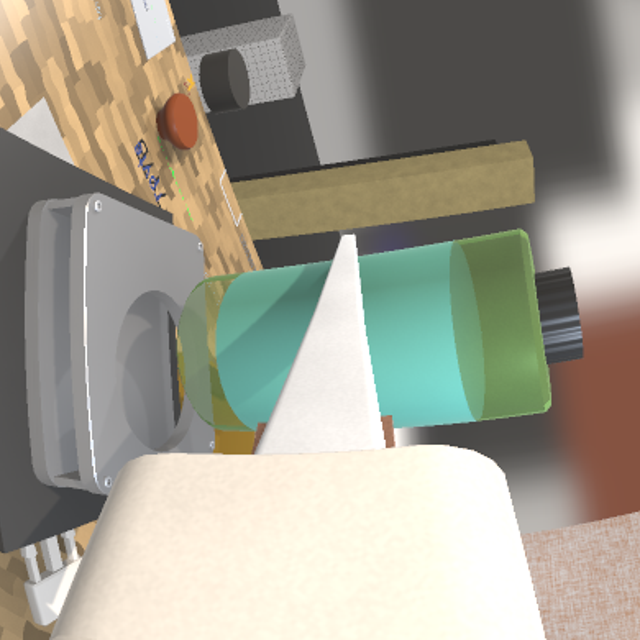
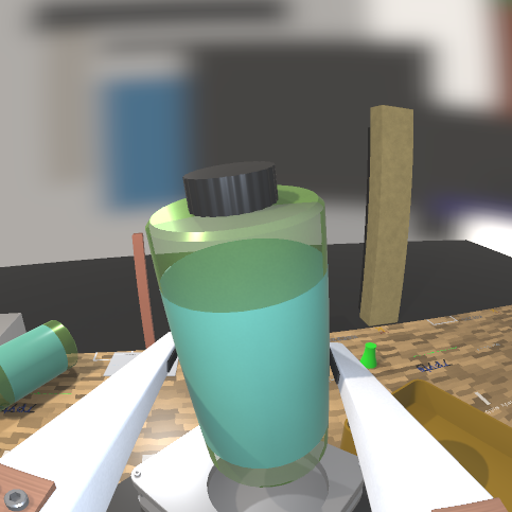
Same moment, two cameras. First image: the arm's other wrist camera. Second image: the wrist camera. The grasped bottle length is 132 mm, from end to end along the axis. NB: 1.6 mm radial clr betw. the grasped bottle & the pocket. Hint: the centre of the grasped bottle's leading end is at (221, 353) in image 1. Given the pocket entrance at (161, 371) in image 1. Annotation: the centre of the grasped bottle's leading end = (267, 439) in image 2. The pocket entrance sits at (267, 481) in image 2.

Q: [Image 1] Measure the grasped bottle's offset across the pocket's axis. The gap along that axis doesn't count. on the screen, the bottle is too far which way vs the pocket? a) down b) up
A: b

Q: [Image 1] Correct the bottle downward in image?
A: Yes

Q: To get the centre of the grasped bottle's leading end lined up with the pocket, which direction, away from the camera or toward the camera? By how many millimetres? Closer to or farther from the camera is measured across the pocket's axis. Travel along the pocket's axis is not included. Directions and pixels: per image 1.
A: 7.9 mm toward

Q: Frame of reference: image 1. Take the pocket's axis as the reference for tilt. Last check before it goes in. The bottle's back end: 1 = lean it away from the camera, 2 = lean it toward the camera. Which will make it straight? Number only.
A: 1
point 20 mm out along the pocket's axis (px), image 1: (207, 370)
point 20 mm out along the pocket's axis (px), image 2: (268, 457)
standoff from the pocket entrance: 22.8 mm
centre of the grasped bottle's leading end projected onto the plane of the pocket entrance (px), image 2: (267, 467)
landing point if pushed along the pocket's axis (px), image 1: (170, 354)
